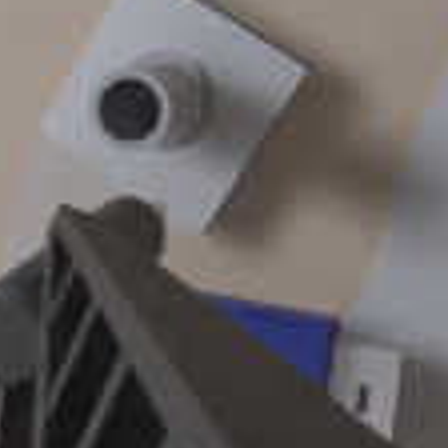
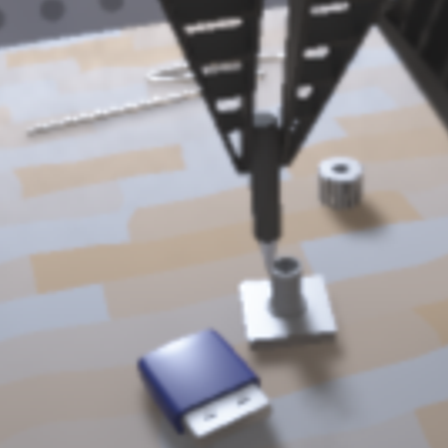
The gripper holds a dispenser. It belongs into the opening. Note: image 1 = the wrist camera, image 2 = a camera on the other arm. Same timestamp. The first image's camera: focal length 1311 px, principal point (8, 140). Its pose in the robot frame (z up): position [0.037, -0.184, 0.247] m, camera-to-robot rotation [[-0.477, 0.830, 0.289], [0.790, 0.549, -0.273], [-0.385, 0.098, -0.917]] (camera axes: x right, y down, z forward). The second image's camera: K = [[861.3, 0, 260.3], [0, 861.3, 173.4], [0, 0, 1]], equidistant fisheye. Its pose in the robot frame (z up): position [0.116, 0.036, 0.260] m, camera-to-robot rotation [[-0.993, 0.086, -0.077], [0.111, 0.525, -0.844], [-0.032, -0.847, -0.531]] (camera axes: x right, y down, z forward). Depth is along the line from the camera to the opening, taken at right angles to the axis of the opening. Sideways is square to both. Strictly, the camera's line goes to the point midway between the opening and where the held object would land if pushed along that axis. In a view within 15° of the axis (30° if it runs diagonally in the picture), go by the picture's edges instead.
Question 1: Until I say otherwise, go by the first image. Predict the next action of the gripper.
Tilt the dispenser's rear end 4° toward the top of the picture, pivoting on its tip. Shift the dispenser 15.5 mm toward the top of the picture and 1.8 mm further from the camera. Then guide it straight in.
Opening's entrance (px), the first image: (129, 110)
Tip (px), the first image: (162, 206)
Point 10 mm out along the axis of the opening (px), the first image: (109, 115)
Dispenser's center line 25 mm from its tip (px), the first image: (117, 243)
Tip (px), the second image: (270, 273)
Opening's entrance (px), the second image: (286, 265)
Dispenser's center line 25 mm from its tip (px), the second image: (267, 221)
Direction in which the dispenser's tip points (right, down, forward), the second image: [0.05, 0.81, 0.59]
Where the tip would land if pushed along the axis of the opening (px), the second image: (270, 289)
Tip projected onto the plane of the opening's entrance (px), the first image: (175, 199)
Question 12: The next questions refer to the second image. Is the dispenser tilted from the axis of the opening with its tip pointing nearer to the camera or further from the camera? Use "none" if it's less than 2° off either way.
Further
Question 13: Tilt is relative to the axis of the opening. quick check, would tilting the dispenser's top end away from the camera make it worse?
no
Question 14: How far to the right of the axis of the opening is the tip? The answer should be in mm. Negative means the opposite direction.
-6.2
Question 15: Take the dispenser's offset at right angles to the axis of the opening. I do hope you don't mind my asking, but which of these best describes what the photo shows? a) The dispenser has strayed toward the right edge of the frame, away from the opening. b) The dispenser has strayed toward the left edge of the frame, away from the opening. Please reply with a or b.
b
